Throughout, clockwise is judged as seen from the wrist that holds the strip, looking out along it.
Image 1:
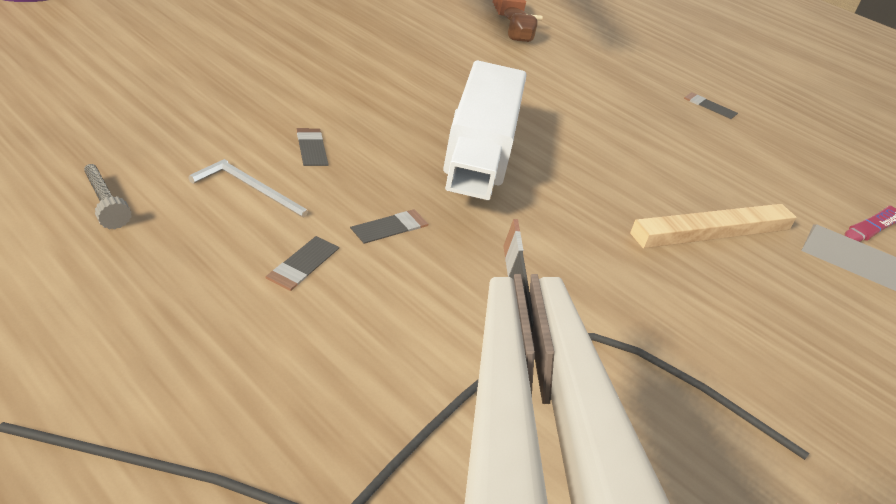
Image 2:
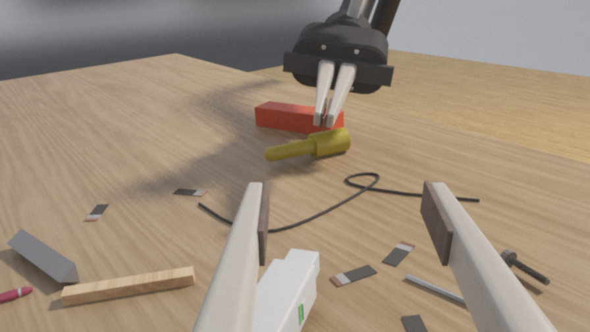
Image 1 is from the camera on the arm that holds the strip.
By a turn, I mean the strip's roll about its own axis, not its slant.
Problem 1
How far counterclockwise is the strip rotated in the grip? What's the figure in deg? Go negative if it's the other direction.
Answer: -10
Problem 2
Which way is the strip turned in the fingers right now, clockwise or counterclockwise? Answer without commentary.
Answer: Clockwise
